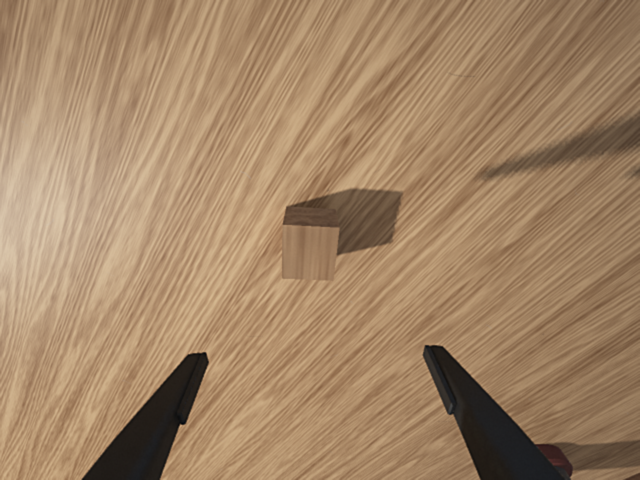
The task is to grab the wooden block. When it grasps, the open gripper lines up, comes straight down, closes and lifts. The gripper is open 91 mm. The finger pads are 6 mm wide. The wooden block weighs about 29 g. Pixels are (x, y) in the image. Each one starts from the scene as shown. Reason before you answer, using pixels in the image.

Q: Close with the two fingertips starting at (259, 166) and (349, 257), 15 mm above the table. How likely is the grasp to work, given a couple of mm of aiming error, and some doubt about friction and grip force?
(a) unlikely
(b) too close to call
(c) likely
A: Way in: clear.
The fingers overlap it by 18 mm from their tips.
They meet a corner or a slope.
That's too steep for friction to hold.
Answer: a

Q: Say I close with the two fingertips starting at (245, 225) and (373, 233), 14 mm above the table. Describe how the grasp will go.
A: Way in: clear.
The fingers overlap it by 19 mm from their tips.
Width at the pads: 35 mm
Once gripped, the pads press on it head-on.
Weight: about 29 g
Center of mass: (309, 242), 9 mm horizontally from the middle of where it's gripped
The pads can hold that.
Answer: It's held firmly, and lifts cleanly.

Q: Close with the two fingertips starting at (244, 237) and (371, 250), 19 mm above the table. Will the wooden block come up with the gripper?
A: Way in: clear.
The fingers overlap it by 13 mm from their tips.
Width at the pads: 36 mm
Once gripped, the pads press on it head-on.
Weight: about 29 g
Center of mass: (309, 242), 1 mm horizontally from the middle of where it's gripped
The pads can hold that.
Answer: Yes.

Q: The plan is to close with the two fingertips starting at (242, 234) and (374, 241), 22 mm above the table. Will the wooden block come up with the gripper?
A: Way in: clear.
The fingers overlap it by 11 mm from their tips.
Width at the pads: 35 mm
Once gripped, the pads press on it head-on.
Weight: about 29 g
Center of mass: (309, 242), 7 mm horizontally from the middle of where it's gripped
The pads can hold that.
Answer: Yes.

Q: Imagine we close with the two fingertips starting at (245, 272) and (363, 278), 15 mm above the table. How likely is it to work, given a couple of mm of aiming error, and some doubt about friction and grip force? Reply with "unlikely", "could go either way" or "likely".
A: Way in: clear.
Between the pads: nothing. They close 5 mm to the side of it.
Answer: unlikely

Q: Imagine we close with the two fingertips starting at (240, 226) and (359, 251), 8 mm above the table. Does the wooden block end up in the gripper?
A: Way in: clear.
The fingers overlap it by 25 mm from their tips.
Width at the pads: 36 mm
Once gripped, the pads press on it about 5° from head-on.
Weight: about 29 g
Center of mass: (309, 242), 3 mm horizontally from the middle of where it's gripped
The pads can hold that.
Answer: Yes
